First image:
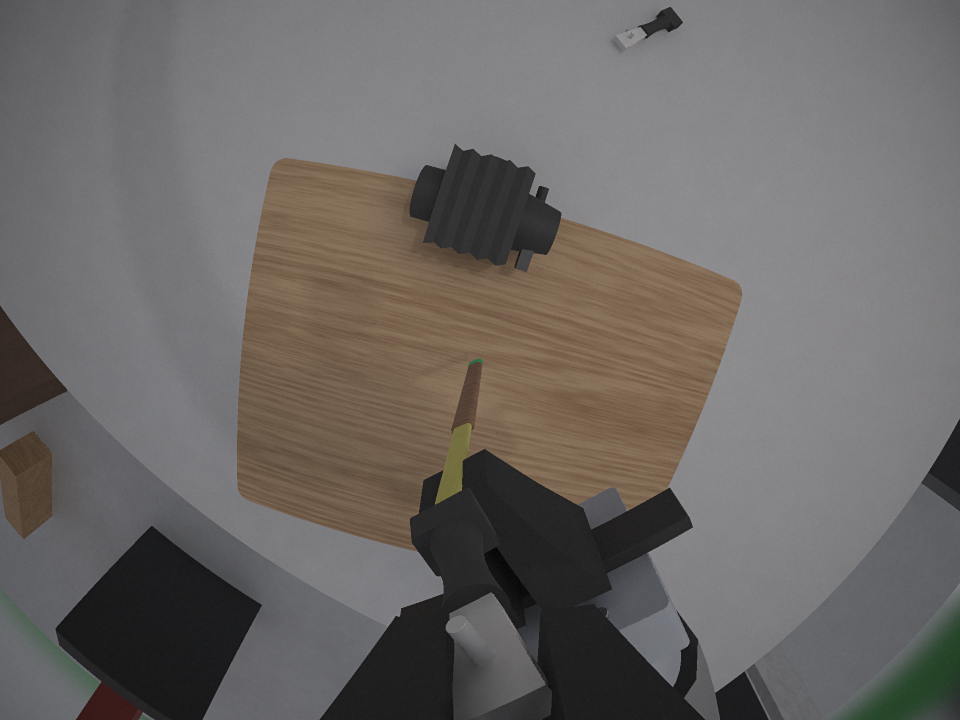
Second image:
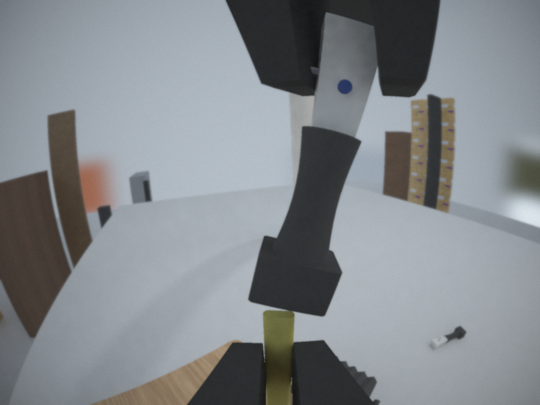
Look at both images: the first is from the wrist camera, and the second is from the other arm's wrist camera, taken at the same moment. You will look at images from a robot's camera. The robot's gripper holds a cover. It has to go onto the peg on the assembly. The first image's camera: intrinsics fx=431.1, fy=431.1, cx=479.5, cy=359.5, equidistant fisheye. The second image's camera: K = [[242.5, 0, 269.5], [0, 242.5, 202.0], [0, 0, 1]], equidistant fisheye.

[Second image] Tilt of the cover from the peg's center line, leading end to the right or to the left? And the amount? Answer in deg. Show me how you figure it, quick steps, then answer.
Leading end at (287, 295)
50 mm back along its center line: (350, 44)
If it were straight, that would be at (284, 36)
The difference has a component of 65.4 px to the right
At about 5.42 px/mm, that's 65.4 / 5.42 = 12.1 mm
Its rear end leans asin(12.1 / 50) = 14° that way, so its leading end points to the left
So: left, 14°
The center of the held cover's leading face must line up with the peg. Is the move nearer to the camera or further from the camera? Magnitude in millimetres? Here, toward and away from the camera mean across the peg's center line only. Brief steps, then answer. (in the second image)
The second image: leading end at (287, 295), peg at (278, 314)
The first image: leading end at (450, 521), peg at (445, 512)
Let g be the gap along the axis, d the offset away from the second image's camera, and s the offset to the right in the second image
s ≈ 1.7 mm
In the second image it looks 3.8 mm out along the axis: 0.8 g + 0.6 d - 0.01 s = 3.8
In the first image it looks 1.7 mm out along the axis: 0.54 g - 0.65 d - 0.54 s = 1.7
Solving: g = 4.8 mm, d = 0.0 mm
So: 0.0 mm
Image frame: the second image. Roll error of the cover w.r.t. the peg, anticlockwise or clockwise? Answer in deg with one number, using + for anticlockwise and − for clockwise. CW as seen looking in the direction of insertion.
3
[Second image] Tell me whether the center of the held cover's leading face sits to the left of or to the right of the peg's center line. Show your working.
Leading end at (287, 295), peg at (278, 314)
Gap along the axis ≈ 4.8 mm
Pushed straight on, it lands at (286, 314)
Its miss has a component of 8.2 px to the right
Scale that way ≈ 4.76 px/mm
Offset = 8.2 / 4.76 = 1.7 mm
So: right
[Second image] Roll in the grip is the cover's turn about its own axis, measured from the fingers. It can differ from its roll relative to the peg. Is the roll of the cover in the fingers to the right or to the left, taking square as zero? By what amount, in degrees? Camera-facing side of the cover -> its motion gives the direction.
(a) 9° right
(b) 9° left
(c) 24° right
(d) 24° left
c
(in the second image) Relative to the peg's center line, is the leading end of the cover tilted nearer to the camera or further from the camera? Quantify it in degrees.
further, 1°
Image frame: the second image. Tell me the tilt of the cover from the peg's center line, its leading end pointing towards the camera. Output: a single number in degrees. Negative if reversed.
-1
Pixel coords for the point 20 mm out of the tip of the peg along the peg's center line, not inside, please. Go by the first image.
(434, 566)
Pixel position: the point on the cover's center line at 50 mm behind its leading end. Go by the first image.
(503, 695)
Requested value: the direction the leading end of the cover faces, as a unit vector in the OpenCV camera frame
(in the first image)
[-0.19, -0.10, 0.98]
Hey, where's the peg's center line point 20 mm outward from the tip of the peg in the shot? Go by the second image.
(278, 223)
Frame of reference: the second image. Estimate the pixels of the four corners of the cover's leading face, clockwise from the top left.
(254, 275), (319, 289), (325, 318), (247, 302)
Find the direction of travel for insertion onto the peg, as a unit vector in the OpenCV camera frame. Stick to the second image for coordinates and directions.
[0.02, 0.98, 0.18]
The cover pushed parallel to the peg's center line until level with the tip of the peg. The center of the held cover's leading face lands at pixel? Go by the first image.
(452, 510)
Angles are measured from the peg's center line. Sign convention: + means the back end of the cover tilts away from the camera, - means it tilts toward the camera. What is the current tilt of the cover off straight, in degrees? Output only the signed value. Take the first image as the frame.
-8
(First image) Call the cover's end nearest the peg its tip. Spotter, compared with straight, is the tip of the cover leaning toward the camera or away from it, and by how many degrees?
Away from the camera, 8°
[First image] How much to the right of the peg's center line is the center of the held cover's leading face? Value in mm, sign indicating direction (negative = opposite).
1.4
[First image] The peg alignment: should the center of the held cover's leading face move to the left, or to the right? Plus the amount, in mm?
left, 1.4 mm
